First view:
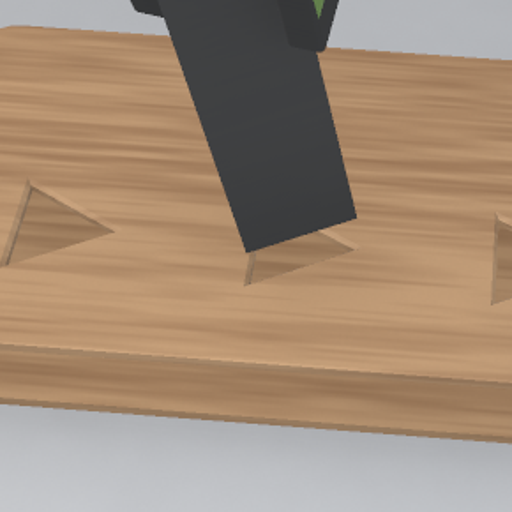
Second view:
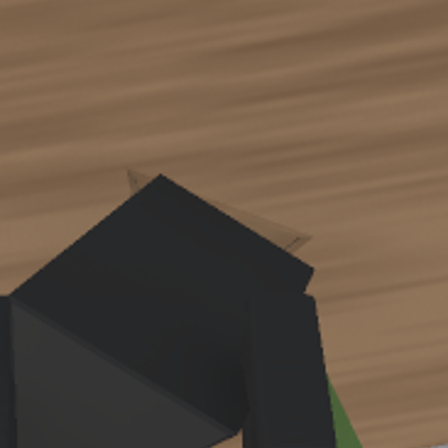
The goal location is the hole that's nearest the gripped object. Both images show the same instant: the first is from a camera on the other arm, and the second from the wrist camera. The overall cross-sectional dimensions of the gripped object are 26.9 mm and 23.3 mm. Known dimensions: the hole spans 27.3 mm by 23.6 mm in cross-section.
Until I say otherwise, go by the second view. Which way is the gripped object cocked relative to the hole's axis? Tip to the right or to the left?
Right

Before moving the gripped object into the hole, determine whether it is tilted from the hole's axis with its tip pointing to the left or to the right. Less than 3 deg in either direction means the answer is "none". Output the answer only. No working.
Right

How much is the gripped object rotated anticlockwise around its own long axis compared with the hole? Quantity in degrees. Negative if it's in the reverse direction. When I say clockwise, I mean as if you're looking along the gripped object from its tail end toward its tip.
-10

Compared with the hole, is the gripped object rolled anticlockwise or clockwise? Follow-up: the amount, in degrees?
10 deg clockwise

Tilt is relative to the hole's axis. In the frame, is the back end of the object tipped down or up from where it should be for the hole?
down
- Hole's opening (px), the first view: [289, 242]
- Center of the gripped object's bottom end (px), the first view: [294, 215]
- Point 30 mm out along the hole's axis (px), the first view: [283, 144]
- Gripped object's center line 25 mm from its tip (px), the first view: [269, 131]
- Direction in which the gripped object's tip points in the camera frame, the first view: [0.16, 0.55, 0.82]
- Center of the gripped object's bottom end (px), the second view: [212, 263]
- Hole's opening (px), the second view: [201, 255]
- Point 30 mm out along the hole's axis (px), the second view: [203, 297]
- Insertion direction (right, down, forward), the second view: [-0.06, -0.25, 0.97]
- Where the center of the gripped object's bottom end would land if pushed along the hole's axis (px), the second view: [211, 253]
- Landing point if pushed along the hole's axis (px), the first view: [296, 242]
